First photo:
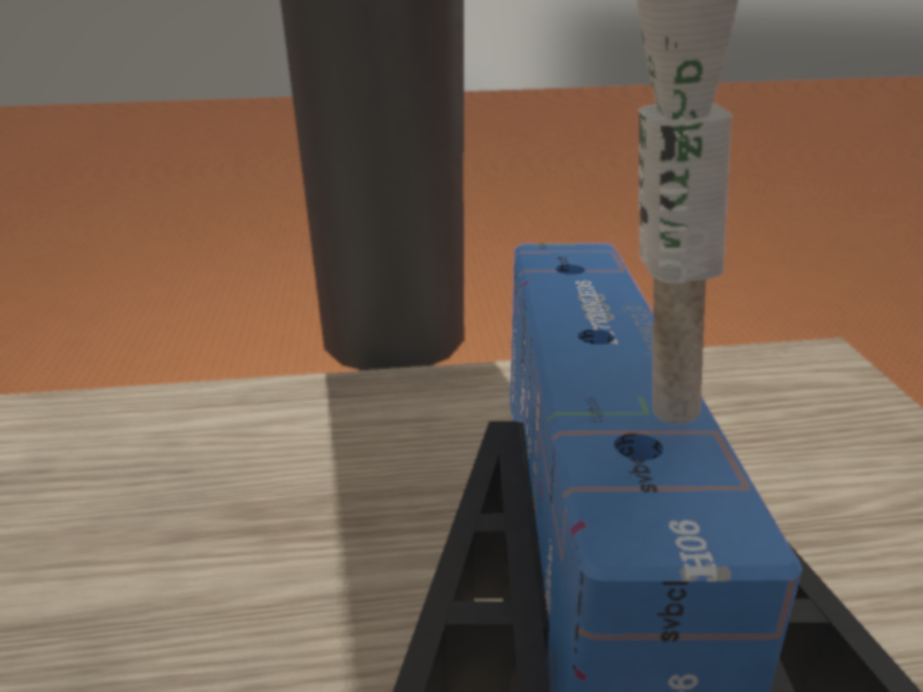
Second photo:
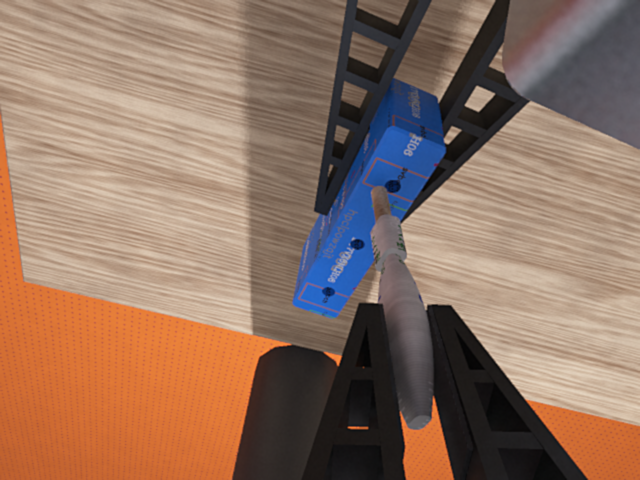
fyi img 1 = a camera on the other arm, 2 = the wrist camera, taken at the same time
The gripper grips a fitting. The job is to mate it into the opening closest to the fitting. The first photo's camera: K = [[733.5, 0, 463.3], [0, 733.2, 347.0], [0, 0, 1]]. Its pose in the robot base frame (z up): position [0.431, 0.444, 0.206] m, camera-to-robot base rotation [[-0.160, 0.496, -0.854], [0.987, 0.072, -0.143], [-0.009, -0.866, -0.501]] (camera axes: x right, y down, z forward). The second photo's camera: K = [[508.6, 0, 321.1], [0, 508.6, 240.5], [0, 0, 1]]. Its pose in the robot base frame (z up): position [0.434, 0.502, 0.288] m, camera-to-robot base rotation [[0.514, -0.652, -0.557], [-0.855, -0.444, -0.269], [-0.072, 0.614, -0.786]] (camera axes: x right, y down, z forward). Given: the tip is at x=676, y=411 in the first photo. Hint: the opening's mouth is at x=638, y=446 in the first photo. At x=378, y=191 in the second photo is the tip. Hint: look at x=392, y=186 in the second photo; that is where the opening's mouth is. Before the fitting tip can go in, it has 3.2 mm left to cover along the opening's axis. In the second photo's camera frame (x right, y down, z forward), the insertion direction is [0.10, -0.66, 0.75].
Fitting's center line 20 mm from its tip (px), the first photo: x=680, y=214
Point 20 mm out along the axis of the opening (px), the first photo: x=662, y=251
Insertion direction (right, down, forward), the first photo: [0.00, 0.90, 0.44]
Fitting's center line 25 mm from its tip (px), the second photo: x=389, y=251
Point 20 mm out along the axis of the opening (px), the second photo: x=392, y=231
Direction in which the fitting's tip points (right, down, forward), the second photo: [-0.02, -0.67, 0.74]
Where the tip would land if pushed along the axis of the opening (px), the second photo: x=379, y=185
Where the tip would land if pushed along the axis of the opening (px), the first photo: x=672, y=438
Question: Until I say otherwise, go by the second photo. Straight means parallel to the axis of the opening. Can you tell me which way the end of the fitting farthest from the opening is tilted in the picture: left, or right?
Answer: Right
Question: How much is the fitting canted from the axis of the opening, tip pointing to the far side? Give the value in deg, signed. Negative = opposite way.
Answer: -1
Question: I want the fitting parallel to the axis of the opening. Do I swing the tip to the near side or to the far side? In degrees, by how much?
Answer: 1° to the far side
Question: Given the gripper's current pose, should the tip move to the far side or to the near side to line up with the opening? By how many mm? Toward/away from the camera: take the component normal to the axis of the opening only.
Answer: 0 mm
